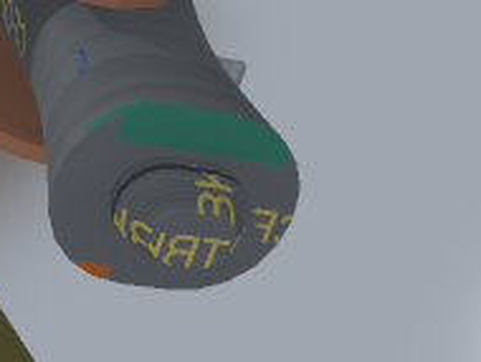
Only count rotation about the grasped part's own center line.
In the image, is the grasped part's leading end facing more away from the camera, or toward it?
toward
